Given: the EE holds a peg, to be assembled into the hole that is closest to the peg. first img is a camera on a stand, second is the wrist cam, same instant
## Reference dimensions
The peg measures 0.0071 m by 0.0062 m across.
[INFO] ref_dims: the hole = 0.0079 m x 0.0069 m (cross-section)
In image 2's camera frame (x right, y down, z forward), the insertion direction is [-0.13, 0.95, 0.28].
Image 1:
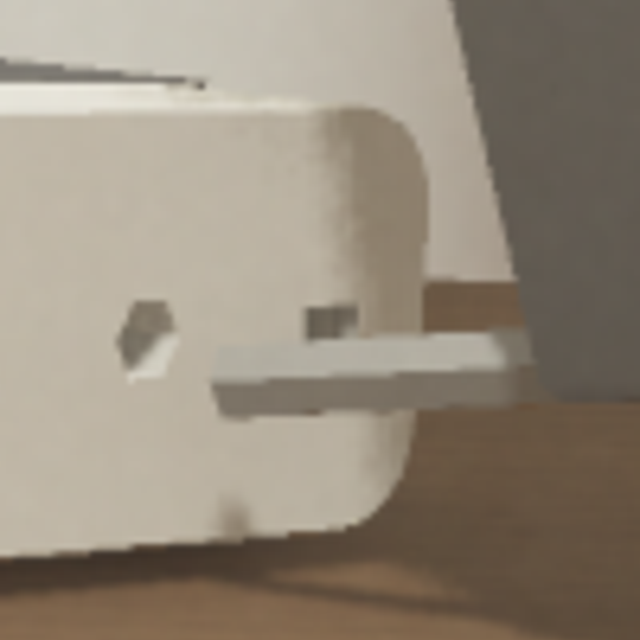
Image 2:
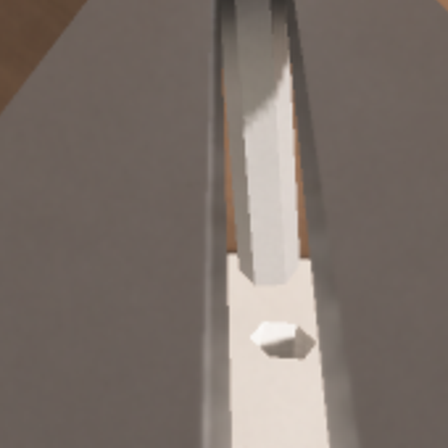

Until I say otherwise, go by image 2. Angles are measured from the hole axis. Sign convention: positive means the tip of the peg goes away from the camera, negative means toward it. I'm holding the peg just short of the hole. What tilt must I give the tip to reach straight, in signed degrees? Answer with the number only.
-11.2

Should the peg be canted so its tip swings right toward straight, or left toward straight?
Left

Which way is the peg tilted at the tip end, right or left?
Right

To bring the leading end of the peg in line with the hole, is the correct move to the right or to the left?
right

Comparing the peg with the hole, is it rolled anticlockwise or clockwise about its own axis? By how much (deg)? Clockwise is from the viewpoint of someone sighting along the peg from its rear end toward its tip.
clockwise, 2.9°

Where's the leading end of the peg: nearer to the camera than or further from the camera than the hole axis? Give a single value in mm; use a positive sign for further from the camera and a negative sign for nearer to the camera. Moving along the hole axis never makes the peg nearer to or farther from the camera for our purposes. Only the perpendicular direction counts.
2.4

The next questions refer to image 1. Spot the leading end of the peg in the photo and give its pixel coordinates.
(230, 382)

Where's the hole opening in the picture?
(148, 339)

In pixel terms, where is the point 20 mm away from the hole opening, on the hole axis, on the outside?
(322, 367)

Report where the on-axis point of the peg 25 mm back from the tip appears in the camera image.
(491, 369)

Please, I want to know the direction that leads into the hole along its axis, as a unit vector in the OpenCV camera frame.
[-0.62, -0.13, 0.77]

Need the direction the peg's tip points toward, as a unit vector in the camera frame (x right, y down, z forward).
[-0.76, 0.04, 0.65]

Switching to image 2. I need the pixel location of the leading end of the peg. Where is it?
(269, 267)

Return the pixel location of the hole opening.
(283, 340)

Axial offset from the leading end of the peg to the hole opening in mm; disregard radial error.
7.7 mm

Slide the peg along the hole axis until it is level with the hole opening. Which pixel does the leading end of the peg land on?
(260, 324)

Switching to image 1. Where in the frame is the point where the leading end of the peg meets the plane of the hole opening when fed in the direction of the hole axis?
(165, 371)

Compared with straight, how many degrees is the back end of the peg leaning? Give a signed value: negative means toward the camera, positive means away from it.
+10.1°

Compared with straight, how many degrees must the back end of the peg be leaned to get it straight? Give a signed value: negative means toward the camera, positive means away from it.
-10.1°

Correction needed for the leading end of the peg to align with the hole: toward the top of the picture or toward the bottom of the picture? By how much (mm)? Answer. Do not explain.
up, 2.5 mm

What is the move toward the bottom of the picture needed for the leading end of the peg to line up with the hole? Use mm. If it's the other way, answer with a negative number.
-2.5
